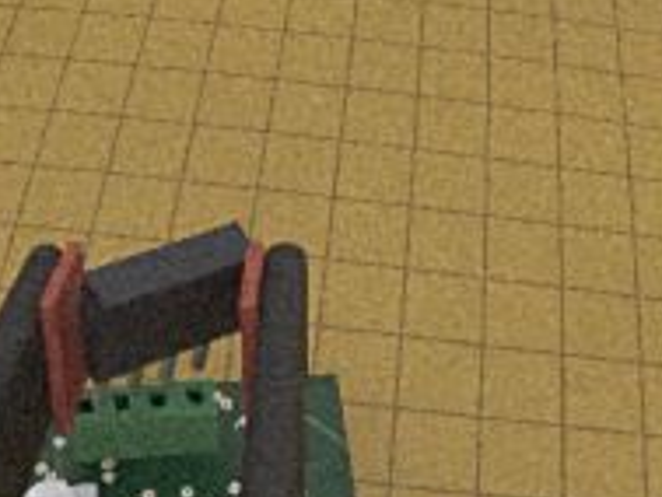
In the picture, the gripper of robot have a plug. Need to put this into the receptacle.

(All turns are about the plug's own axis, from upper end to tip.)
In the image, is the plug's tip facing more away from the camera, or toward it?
away

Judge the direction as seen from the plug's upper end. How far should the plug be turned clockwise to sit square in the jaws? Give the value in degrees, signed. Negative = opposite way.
32
